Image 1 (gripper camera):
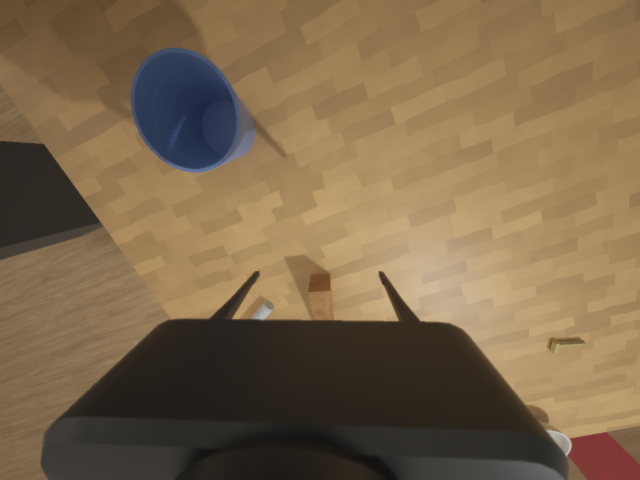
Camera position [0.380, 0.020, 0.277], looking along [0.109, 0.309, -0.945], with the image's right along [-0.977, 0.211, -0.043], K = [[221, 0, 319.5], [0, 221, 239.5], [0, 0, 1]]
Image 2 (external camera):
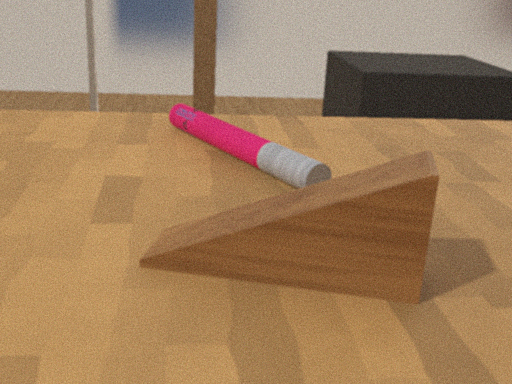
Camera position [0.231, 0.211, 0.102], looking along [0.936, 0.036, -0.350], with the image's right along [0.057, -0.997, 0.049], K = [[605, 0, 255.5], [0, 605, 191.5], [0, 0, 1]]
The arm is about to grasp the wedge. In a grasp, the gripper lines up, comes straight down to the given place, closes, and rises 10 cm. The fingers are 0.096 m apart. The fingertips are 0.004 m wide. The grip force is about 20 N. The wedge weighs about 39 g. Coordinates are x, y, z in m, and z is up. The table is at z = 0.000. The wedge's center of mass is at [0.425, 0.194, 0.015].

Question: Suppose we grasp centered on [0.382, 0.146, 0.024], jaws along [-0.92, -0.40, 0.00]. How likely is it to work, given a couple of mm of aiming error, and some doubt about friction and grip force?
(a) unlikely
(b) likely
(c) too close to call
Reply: a
